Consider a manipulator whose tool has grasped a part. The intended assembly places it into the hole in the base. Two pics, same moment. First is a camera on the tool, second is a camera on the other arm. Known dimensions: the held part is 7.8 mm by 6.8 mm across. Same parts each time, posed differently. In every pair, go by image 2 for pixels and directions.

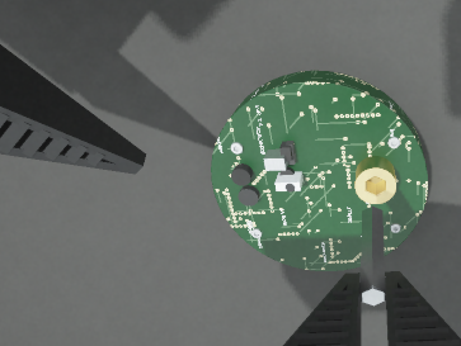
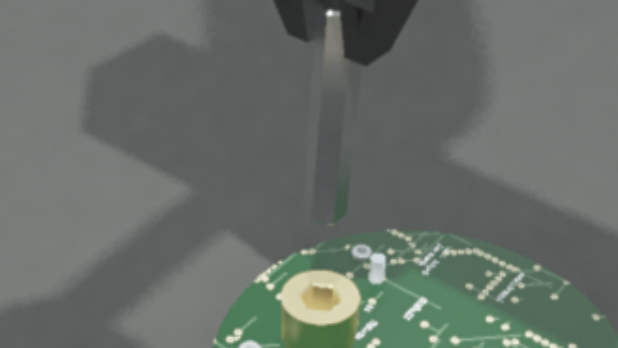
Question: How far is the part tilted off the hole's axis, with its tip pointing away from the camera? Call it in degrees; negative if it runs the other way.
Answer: -3

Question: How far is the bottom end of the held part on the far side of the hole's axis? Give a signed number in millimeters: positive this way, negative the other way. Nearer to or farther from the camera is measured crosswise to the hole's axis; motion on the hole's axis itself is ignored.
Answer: -1.9

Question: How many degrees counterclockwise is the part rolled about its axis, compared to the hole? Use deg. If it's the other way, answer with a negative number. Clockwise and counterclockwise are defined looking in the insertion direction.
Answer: 0
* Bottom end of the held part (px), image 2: x=324, y=214
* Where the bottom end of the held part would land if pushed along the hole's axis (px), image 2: x=320, y=303
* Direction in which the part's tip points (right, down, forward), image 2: [-0.08, 0.69, 0.72]

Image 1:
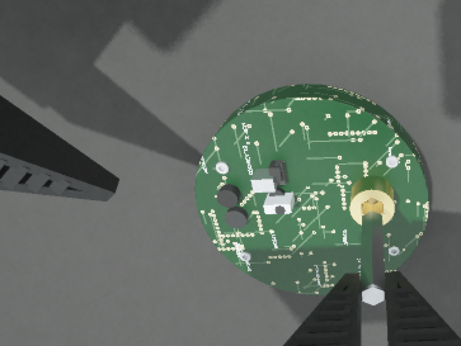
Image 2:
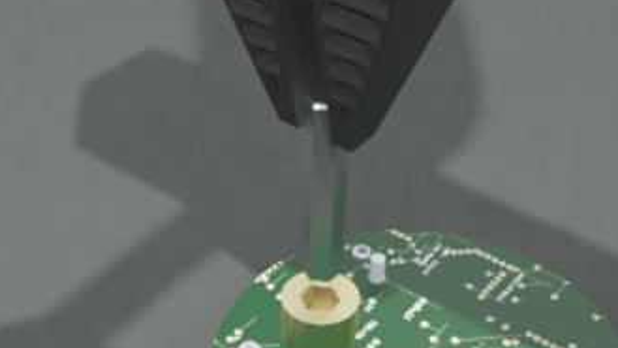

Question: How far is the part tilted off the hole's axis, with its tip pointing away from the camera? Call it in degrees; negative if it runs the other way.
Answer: 0

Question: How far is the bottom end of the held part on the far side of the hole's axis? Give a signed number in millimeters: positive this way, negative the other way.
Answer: 0.0

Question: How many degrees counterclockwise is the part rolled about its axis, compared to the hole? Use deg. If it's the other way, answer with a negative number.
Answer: 0
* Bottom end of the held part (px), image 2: x=321, y=271
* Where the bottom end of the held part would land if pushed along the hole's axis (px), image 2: x=320, y=296
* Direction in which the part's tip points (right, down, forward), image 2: [-0.04, 0.65, 0.76]

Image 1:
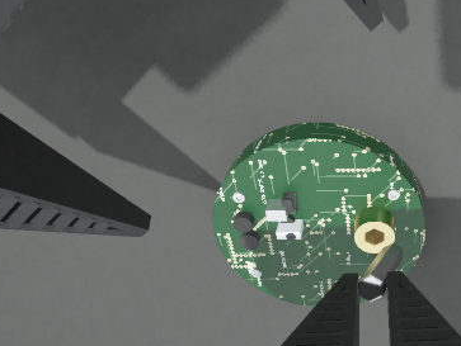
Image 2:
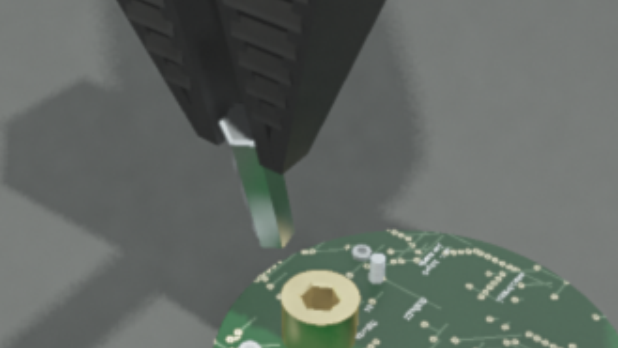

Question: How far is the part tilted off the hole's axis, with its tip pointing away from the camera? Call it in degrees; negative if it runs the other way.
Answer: +27

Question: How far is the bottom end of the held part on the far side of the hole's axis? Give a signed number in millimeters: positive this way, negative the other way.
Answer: -1.2

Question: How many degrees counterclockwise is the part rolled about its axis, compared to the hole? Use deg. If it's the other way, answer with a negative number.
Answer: +1
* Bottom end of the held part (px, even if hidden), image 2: x=274, y=231
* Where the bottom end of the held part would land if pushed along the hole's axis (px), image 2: x=275, y=300
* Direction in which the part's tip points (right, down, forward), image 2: [0.05, 0.24, 0.97]

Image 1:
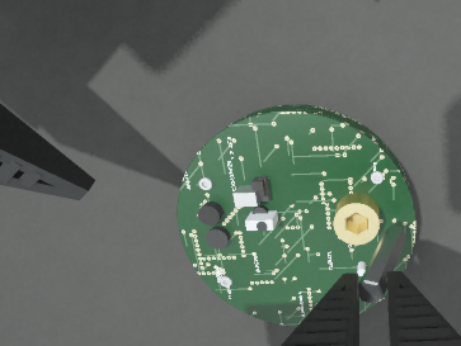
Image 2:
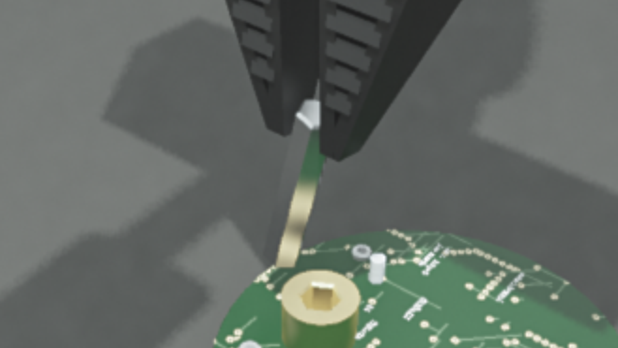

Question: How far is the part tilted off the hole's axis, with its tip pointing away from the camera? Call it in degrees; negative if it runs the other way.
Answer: +8

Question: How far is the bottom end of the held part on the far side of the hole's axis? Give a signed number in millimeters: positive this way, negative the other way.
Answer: +11.0

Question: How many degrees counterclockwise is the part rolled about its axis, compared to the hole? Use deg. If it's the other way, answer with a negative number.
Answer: +22
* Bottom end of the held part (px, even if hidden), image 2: x=280, y=255
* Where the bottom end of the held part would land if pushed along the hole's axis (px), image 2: x=280, y=259
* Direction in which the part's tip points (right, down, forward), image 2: [-0.22, 0.53, 0.82]

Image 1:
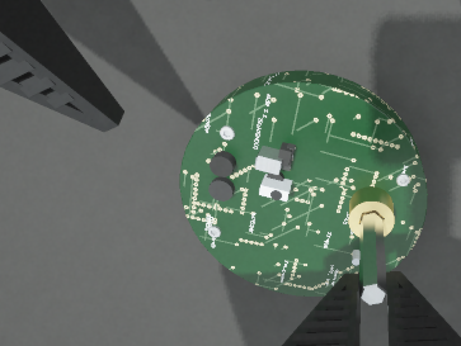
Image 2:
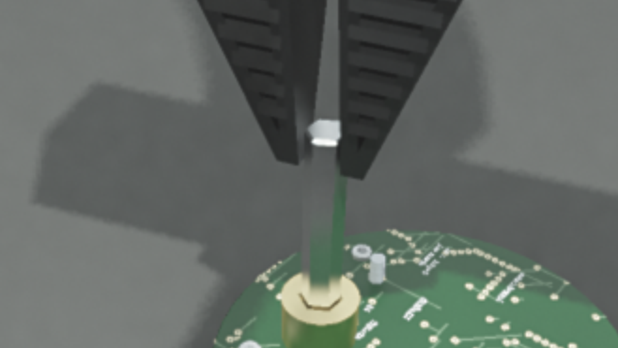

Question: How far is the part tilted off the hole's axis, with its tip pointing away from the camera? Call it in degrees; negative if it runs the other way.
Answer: 0

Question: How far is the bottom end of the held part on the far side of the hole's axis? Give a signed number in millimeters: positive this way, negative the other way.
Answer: +0.1

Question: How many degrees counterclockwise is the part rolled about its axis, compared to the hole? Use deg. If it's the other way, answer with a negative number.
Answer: 0
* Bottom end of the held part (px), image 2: x=320, y=295
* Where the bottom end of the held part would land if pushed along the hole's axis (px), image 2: x=320, y=296
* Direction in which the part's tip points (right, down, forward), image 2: [-0.04, 0.65, 0.76]

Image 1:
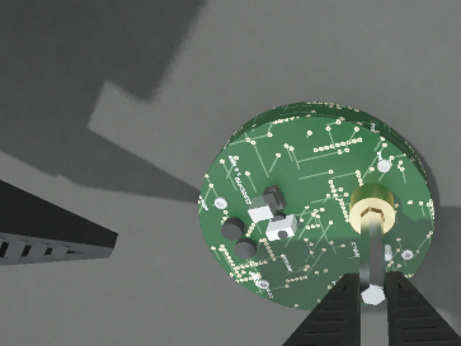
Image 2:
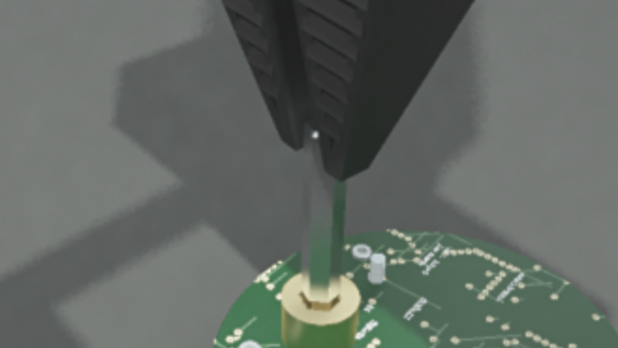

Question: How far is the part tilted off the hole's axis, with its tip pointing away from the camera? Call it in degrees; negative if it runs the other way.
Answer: 0

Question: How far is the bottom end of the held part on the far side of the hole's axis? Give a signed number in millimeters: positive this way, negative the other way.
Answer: 0.0

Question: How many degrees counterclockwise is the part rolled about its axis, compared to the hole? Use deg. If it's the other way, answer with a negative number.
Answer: 0
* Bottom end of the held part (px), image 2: x=320, y=291
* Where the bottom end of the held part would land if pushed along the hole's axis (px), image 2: x=320, y=296
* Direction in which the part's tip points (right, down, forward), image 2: [-0.04, 0.65, 0.76]
